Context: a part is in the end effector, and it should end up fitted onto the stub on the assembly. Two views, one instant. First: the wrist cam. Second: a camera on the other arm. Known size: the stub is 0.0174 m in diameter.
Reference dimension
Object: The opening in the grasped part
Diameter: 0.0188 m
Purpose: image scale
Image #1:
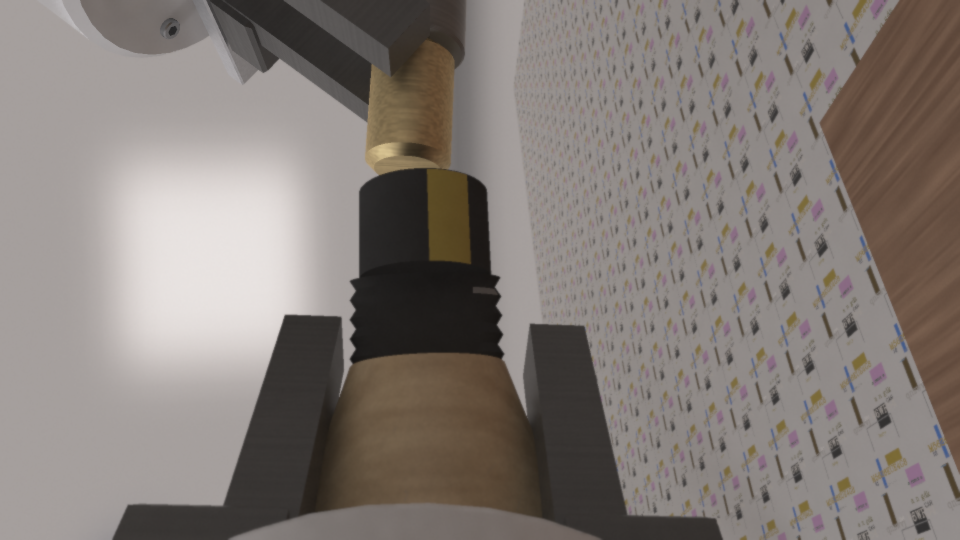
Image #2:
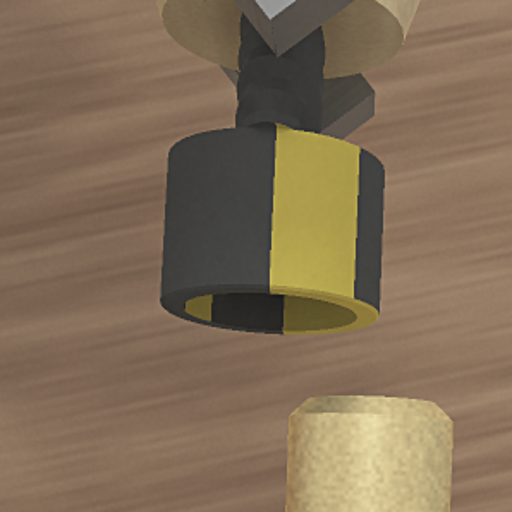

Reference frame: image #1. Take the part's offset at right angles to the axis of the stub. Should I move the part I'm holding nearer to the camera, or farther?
I should move it farther.
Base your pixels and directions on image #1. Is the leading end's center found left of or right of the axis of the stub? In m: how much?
0.0033 m right
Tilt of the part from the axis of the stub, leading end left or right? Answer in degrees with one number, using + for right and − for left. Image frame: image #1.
-4.0
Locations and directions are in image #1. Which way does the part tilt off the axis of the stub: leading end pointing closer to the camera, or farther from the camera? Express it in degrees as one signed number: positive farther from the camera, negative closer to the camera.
-0.1
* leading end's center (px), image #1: [423, 193]
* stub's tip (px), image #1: [407, 170]
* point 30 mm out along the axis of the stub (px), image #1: [399, 314]
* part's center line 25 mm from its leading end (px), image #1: [426, 326]
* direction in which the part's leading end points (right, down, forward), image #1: [-0.04, -0.96, 0.27]
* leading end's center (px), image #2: [270, 313]
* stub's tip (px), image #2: [371, 401]
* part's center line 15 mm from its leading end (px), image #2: [277, 179]
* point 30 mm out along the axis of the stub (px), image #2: [381, 122]
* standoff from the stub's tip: 0.0095 m
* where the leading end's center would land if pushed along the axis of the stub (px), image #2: [267, 400]
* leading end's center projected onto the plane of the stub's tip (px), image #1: [425, 146]
